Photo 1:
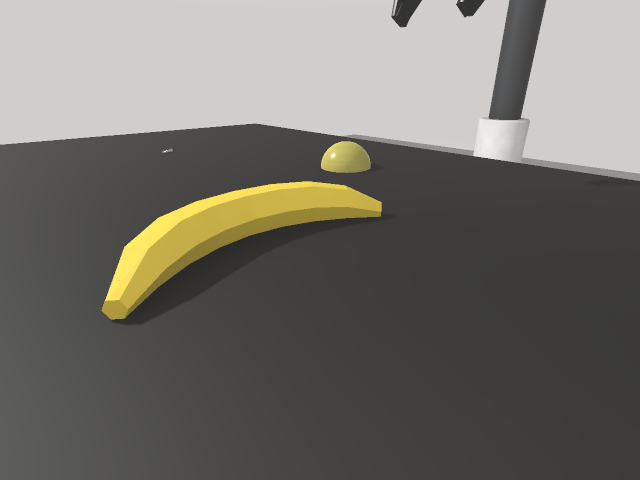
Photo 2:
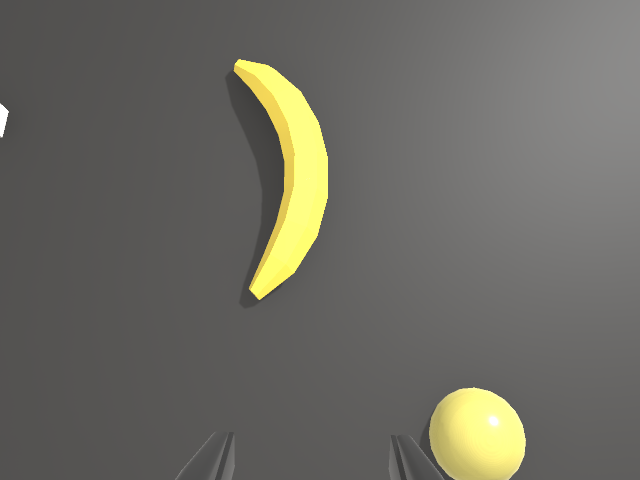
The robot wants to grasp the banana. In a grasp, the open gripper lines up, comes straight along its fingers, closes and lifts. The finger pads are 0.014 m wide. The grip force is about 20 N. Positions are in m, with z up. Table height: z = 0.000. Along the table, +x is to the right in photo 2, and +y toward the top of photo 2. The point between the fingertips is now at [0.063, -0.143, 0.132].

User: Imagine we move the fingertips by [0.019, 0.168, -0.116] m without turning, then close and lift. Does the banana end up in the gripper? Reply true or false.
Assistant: false

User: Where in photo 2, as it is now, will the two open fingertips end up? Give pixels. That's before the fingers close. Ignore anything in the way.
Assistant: [302, 160] and [382, 162]

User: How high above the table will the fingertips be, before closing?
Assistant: 0.016 m

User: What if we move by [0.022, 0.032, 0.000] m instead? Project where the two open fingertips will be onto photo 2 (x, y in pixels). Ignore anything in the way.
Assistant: [297, 354] and [444, 357]

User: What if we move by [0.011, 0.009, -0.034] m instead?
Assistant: [273, 417] and [402, 419]

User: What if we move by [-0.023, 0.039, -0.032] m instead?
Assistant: [196, 344] and [321, 346]

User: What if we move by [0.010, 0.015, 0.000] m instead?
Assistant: [264, 403] and [415, 406]

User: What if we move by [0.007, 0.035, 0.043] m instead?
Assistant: [242, 331] and [430, 335]
